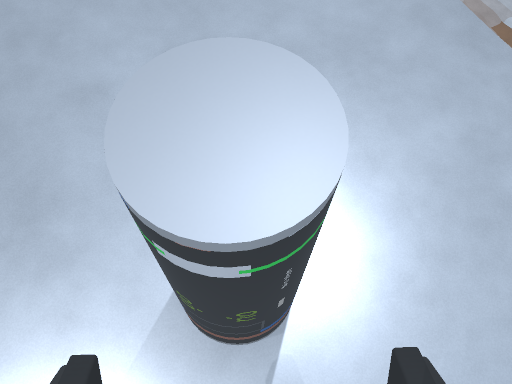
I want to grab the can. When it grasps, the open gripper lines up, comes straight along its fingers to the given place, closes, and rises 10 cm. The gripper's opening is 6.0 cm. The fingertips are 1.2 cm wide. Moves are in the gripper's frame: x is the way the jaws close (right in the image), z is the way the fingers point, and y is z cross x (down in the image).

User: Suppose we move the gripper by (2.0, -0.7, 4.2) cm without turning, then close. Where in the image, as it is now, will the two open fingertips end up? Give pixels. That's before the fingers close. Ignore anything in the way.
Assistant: (209, 247) and (416, 243)

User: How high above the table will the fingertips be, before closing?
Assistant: 9.2 cm

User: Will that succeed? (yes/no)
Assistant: no

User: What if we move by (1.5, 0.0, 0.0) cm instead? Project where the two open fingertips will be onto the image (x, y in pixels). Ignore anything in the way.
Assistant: (173, 378) and (456, 371)
